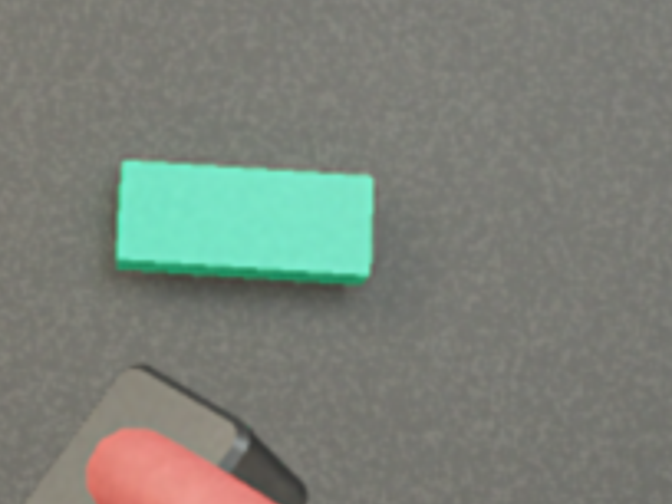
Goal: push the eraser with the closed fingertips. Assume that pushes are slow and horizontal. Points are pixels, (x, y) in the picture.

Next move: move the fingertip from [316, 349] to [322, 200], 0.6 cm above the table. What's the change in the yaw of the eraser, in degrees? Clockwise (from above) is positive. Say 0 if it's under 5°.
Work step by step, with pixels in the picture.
In the picture, it goes mostly up.
The center of mass is at [243, 223].
The push's line passes right of the center of mass.
Pushing up, right of the center of mass, turns it counterclockwise.
Answer: -39
